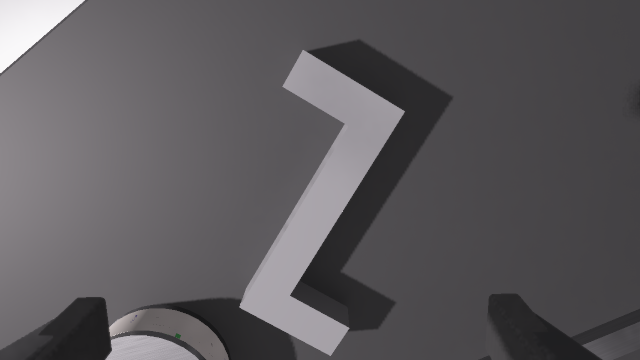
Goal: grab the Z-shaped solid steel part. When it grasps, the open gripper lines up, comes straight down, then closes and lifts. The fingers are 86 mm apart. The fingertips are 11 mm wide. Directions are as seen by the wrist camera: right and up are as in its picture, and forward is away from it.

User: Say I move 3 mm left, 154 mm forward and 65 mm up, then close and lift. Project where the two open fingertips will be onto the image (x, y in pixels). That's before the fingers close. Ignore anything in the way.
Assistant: [226, 121] and [383, 119]

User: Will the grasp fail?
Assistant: Yes.

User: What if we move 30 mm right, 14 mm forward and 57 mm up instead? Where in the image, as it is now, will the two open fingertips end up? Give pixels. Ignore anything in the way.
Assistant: [250, 86] and [585, 81]

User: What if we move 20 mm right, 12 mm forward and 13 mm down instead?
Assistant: [208, 359] and [547, 357]

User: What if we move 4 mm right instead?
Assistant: [127, 324] and [503, 321]

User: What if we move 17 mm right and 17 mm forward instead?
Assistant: [201, 305] and [529, 302]

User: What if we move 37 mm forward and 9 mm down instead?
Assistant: [162, 319] and [444, 316]
